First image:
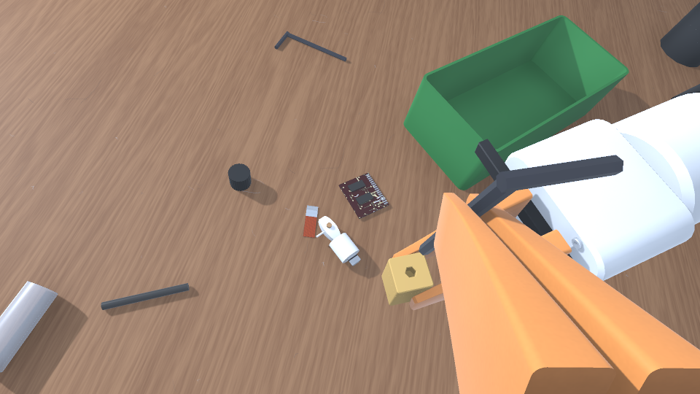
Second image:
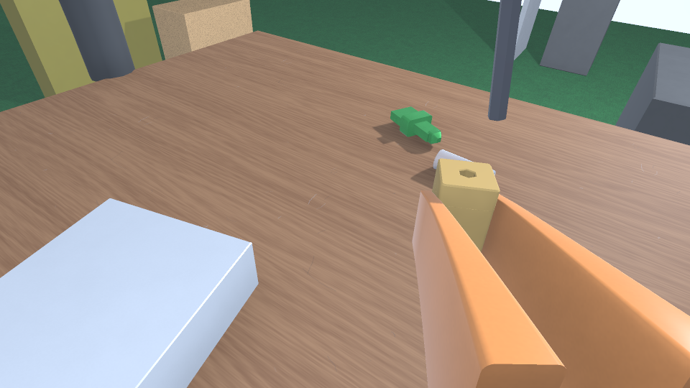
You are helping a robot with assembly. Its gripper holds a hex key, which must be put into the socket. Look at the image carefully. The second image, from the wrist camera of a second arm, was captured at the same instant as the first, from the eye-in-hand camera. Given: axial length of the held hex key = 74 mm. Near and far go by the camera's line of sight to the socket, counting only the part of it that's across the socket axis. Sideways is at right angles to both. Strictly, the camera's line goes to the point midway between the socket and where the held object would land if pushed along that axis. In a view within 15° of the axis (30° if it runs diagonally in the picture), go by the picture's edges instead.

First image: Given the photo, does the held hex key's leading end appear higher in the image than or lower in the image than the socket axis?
Higher

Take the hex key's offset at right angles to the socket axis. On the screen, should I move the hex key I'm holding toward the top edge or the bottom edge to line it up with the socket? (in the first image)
bottom

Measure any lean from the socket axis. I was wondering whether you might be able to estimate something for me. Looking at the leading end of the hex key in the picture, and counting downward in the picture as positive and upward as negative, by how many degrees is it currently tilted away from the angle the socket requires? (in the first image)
-8°

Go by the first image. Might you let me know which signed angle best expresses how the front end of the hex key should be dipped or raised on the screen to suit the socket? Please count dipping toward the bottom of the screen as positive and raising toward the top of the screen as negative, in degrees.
+8°

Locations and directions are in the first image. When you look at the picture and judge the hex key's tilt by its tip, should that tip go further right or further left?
The tip should go further right.

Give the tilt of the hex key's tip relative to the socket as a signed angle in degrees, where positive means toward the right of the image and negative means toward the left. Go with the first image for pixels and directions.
-2°
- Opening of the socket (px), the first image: (411, 271)
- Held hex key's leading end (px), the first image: (424, 250)
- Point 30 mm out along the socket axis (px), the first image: (427, 247)
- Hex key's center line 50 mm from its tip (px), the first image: (473, 211)
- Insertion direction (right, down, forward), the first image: [-0.05, 0.45, 0.89]
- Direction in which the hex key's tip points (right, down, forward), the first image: [-0.08, 0.33, 0.94]
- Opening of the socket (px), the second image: (467, 173)
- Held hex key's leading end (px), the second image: (496, 118)
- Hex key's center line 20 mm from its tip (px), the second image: (507, 31)
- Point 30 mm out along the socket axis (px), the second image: (495, 61)
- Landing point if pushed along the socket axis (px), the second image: (480, 179)
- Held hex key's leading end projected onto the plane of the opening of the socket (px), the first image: (415, 263)
